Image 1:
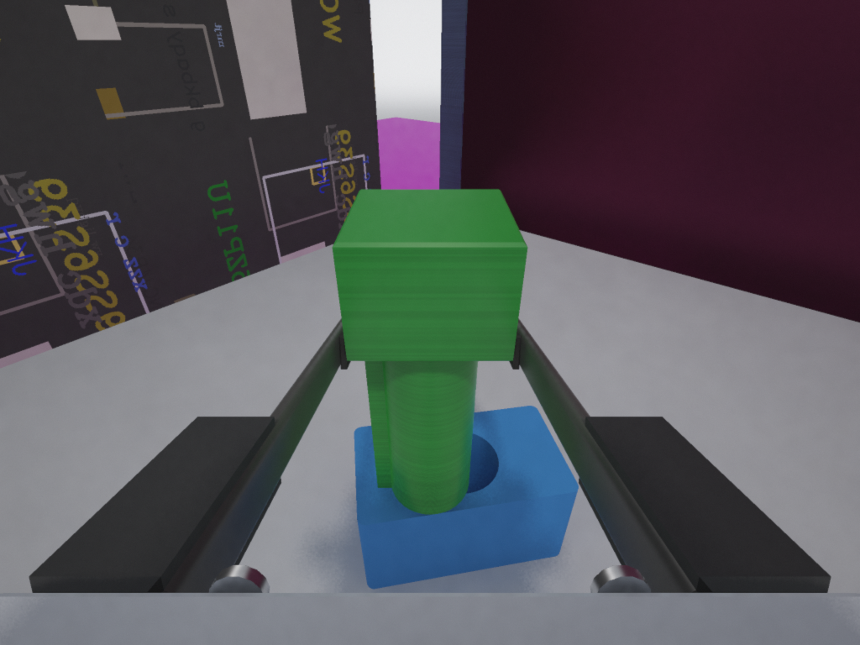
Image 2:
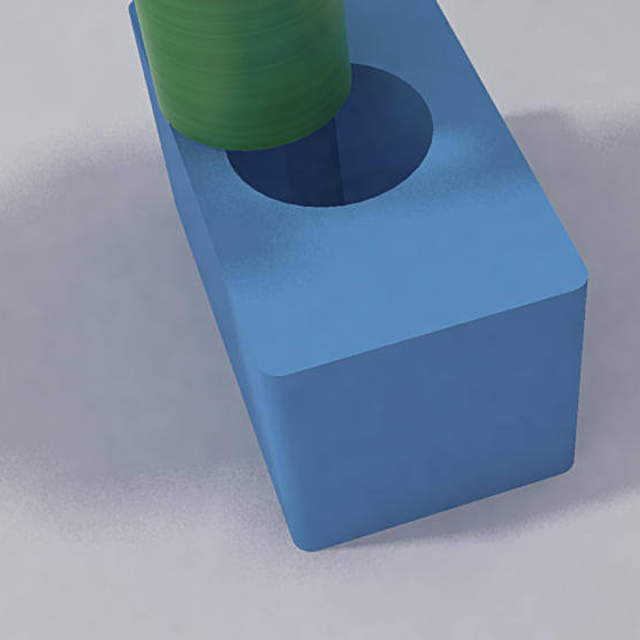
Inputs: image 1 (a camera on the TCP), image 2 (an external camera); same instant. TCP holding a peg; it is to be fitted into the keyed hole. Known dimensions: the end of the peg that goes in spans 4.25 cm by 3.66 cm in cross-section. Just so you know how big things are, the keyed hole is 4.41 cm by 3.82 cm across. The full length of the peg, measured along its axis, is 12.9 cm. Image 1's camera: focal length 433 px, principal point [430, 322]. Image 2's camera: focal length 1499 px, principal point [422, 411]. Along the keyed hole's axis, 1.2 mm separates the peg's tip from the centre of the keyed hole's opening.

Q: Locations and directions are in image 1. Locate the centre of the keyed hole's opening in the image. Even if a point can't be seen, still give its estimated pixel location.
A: [460, 460]
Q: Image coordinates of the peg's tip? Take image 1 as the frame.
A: [429, 479]
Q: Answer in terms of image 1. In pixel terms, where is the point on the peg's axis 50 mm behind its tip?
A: [429, 400]
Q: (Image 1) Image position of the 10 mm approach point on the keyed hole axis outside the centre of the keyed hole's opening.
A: [460, 446]
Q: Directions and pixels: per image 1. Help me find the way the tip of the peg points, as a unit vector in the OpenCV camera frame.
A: [0.00, 0.84, 0.54]
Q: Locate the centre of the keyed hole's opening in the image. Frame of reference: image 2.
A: [328, 131]
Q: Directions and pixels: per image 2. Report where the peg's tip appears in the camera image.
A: [254, 82]
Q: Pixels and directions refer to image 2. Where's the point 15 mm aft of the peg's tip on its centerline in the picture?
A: [243, 17]
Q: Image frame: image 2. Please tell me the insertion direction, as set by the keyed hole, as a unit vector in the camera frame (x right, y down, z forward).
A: [0.04, 0.60, 0.80]
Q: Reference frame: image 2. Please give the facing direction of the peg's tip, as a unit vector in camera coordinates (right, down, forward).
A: [0.04, 0.60, 0.80]
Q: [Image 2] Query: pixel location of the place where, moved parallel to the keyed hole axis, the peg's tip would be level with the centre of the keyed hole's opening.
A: [255, 86]
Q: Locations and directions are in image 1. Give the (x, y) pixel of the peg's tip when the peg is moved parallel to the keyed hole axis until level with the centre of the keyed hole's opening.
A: [429, 480]
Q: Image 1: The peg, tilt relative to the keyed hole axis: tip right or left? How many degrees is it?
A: 0.0°
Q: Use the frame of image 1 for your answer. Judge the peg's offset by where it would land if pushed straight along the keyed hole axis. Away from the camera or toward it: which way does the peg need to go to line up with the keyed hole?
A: away
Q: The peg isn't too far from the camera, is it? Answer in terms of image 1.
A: No, it isn't.
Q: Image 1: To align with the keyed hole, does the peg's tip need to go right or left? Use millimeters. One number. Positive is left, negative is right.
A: -14
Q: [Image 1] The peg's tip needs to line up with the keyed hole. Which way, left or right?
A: Right
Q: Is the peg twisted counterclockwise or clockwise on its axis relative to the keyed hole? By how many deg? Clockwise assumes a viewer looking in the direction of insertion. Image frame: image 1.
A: Clockwise, 9.8°
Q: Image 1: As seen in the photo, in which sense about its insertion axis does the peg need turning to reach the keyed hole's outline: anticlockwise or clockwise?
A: anticlockwise
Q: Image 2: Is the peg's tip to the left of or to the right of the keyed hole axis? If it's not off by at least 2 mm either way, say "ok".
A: Left
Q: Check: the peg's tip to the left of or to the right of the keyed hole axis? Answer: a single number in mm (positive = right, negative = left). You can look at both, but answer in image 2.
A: -12
